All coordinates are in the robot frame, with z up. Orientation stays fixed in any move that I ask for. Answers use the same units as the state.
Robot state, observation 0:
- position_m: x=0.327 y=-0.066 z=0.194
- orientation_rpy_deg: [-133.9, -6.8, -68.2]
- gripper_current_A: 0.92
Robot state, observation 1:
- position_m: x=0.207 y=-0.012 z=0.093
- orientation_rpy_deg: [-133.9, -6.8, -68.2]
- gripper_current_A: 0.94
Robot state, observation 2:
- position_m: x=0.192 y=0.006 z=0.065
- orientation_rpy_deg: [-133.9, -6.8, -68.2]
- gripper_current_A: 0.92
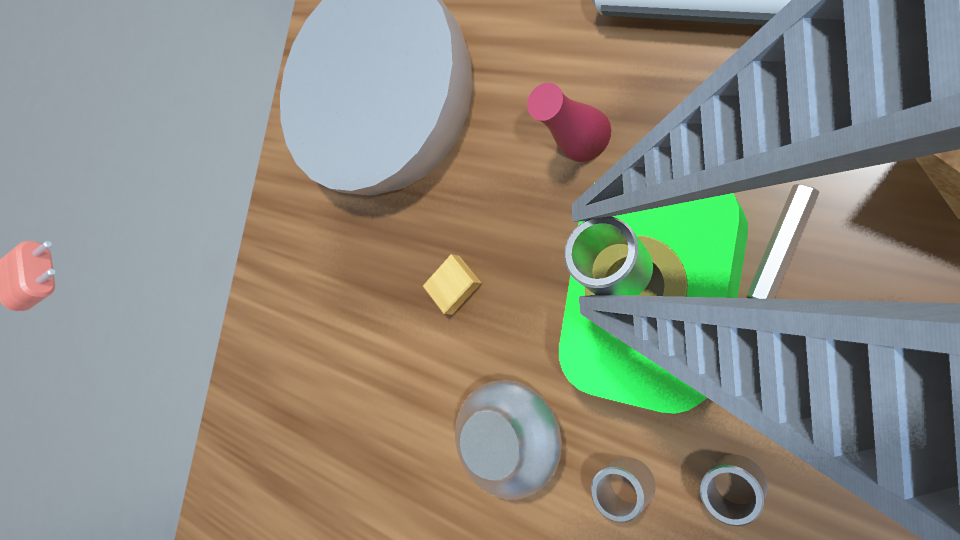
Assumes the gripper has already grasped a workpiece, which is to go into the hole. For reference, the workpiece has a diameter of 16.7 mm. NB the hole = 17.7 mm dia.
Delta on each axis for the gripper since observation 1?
x=-0.015 y=0.018 z=-0.028
